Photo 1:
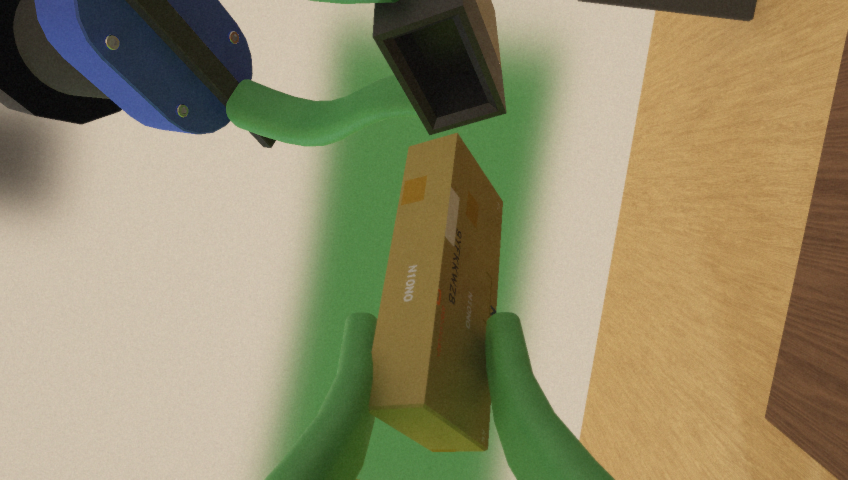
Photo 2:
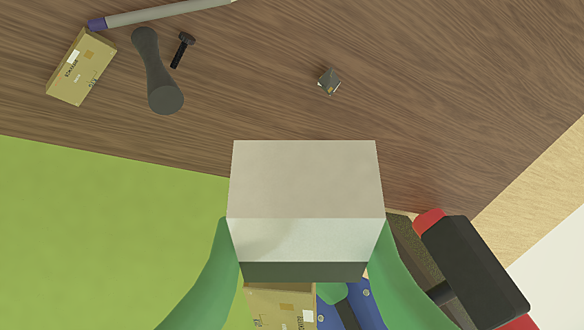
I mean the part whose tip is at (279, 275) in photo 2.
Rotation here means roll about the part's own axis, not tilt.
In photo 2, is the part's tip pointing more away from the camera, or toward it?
toward

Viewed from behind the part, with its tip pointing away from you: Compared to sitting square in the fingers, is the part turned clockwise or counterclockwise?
counterclockwise

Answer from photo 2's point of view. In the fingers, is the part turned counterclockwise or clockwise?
clockwise
